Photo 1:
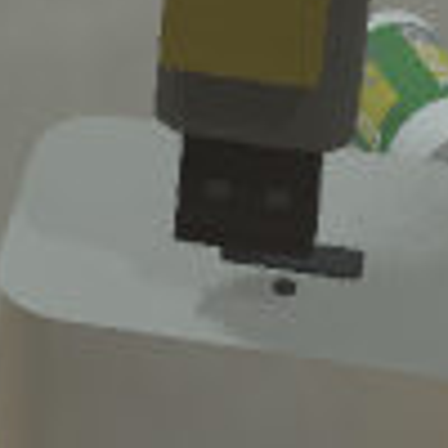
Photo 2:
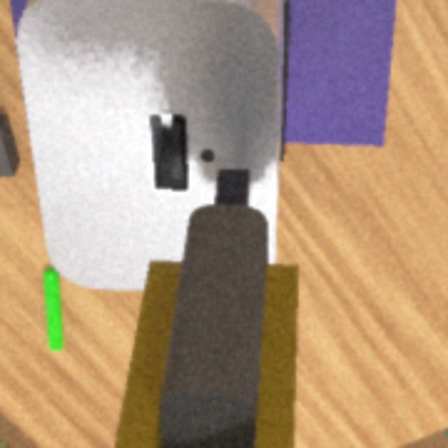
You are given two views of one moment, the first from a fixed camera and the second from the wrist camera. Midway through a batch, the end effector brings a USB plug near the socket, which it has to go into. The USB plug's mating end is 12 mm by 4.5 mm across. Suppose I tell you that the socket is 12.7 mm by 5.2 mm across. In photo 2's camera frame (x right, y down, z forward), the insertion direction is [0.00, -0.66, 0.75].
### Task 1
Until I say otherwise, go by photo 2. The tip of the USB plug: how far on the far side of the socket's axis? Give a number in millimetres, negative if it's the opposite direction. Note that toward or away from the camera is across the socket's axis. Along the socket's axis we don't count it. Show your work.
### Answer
Photo 2: leading end at (234, 204), socket at (170, 153)
Photo 1: leading end at (245, 238), socket at (292, 256)
Let g be the gap along the axis, d the offset away from photo 2's camera, and s the offset to the right in photo 2
s ≈ 10.0 mm
In photo 2 it looks 5.1 mm out along the axis: 0.54 g + 0.84 d - 0.05 s = 5.1
In photo 1 it looks 1.0 mm out along the axis: 0.85 g + 0.11 d - 0.51 s = 1.0
Solving: g = 6.9 mm, d = 2.2 mm
Answer: 2.2
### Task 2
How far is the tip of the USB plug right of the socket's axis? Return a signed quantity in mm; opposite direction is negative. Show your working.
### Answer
Leading end at (234, 204), socket at (170, 153)
Gap along the axis ≈ 7.0 mm
Pushed straight in, it lands at (237, 177)
Its miss has a component of 70.2 px right
Scale that way ≈ 6.99 px/mm
Offset = 70.2 / 6.99 = 10.0 mm
Answer: 10.0
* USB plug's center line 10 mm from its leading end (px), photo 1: (254, 135)
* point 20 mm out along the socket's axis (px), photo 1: (311, 55)
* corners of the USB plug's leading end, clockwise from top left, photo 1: (179, 214), (317, 234), (311, 262), (172, 242)
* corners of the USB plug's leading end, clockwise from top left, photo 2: (217, 167), (250, 168), (250, 239), (219, 238)
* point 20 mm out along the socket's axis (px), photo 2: (154, 235)
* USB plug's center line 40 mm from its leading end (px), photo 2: (214, 402)
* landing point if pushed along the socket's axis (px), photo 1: (238, 309)
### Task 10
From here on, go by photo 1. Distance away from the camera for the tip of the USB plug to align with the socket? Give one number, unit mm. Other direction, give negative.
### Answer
9.4
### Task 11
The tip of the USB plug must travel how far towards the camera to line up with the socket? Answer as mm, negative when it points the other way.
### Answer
-9.4
